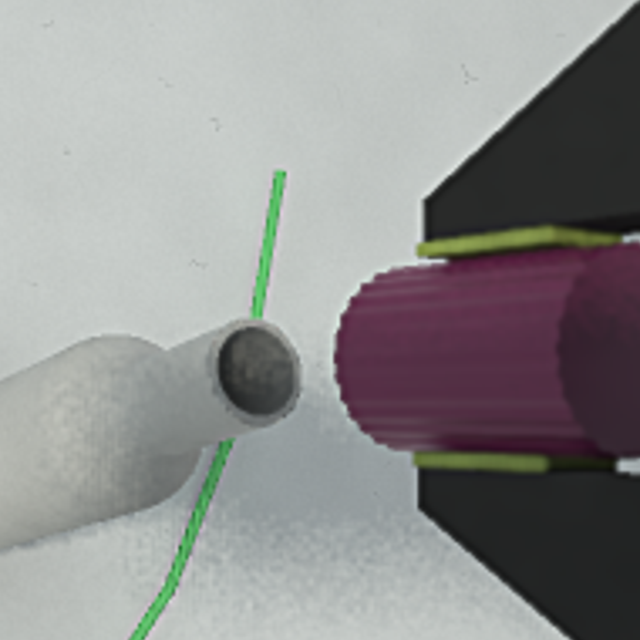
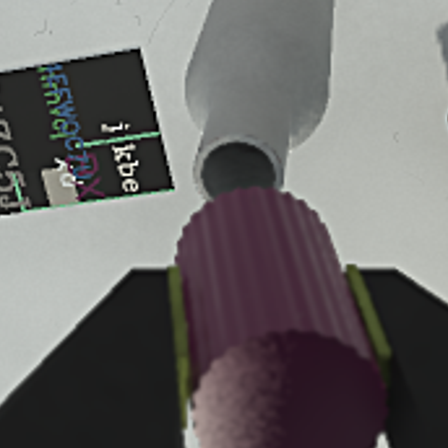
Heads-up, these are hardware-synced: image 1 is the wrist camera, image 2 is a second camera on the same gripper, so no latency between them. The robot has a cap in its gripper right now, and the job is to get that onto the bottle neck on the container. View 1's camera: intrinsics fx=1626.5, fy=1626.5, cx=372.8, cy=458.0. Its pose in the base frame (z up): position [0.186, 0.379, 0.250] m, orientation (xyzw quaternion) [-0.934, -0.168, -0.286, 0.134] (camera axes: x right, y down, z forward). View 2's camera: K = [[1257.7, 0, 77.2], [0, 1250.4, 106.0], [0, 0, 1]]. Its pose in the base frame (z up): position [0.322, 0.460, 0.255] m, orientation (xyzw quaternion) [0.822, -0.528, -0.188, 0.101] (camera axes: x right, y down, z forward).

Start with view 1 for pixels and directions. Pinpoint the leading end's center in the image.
x=408, y=359
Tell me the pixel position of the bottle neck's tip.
x=256, y=371
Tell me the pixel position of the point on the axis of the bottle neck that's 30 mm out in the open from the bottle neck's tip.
x=431, y=305
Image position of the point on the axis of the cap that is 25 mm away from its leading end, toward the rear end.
x=598, y=352
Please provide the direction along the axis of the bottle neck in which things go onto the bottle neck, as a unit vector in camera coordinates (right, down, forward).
[-0.58, 0.16, 0.80]
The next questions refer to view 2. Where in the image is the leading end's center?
x=253, y=257
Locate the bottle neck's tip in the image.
x=238, y=175
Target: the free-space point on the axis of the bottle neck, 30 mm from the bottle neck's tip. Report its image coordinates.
x=213, y=292
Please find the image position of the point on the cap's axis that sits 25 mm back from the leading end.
x=283, y=386
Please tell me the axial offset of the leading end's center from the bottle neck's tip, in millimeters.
24.0 mm
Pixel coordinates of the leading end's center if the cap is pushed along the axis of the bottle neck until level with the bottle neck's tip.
x=267, y=167
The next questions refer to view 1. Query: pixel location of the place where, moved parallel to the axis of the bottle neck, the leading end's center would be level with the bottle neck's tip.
x=271, y=406
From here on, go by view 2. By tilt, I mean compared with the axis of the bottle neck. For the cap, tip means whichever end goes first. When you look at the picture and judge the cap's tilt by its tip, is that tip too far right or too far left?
The tip is too far left.
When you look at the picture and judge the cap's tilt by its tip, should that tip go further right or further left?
The tip should go further right.
